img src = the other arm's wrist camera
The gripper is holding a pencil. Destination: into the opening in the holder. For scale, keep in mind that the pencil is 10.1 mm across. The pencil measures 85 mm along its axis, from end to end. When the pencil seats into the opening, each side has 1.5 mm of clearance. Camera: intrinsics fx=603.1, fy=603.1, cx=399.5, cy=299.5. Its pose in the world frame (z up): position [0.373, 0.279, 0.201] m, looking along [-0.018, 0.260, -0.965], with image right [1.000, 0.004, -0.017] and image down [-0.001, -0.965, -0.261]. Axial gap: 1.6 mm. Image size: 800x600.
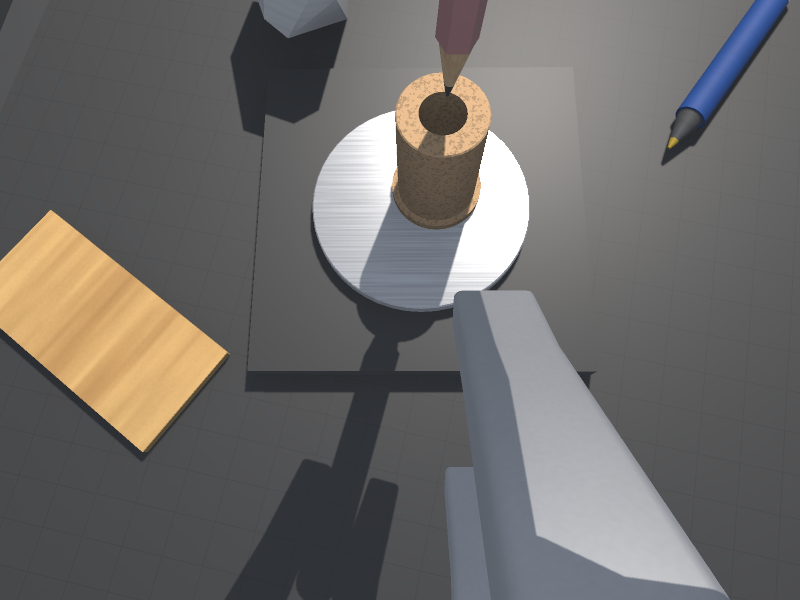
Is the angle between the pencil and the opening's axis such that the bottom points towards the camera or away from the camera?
Away

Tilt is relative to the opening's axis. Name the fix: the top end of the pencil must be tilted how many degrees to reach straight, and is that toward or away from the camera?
2 degrees away from the camera

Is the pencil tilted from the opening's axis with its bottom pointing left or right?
Left

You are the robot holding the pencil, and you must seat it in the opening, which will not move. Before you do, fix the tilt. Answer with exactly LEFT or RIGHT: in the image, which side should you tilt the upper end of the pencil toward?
LEFT

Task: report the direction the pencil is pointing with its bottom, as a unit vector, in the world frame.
[-0.03, 0.04, -1.00]

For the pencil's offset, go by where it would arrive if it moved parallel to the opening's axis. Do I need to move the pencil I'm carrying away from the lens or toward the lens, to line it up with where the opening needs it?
I need to move it toward the lens.

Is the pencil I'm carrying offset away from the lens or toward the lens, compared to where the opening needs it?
It's offset away from the lens.

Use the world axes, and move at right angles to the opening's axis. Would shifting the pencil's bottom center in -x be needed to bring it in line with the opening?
Yes

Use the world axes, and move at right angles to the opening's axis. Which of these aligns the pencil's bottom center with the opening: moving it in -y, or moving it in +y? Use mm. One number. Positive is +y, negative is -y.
-4.7
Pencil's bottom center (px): (447, 94)
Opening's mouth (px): (443, 113)
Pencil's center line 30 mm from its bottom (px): (460, 18)
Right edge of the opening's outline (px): (467, 115)
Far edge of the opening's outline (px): (445, 91)
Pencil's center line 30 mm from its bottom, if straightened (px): (455, 13)
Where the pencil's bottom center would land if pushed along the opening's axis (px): (447, 98)
